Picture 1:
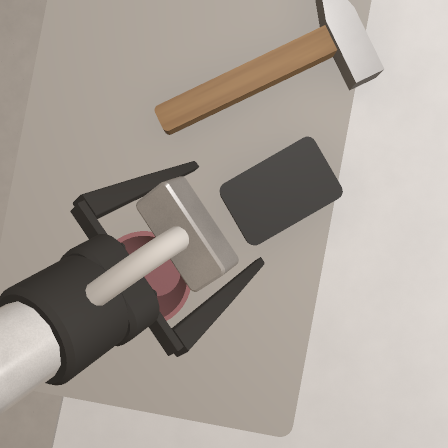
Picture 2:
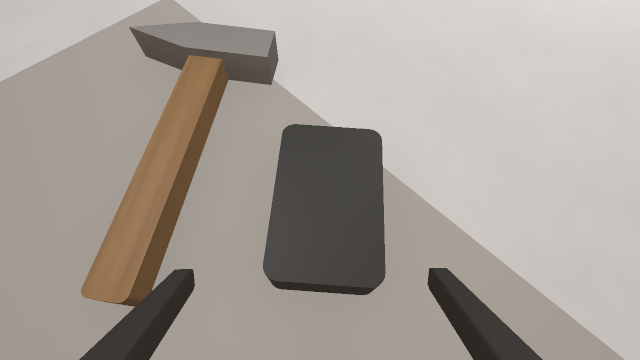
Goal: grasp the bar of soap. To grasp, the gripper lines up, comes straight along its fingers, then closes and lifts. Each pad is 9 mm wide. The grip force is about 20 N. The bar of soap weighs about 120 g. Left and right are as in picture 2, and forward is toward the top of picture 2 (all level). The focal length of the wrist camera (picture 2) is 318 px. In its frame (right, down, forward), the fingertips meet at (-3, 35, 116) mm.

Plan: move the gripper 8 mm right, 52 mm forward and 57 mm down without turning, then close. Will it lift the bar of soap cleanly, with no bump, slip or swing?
Yes.

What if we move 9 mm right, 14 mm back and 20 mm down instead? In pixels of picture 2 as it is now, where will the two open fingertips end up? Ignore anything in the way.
(228, 324) and (440, 322)

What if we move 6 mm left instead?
(176, 278) and (410, 276)
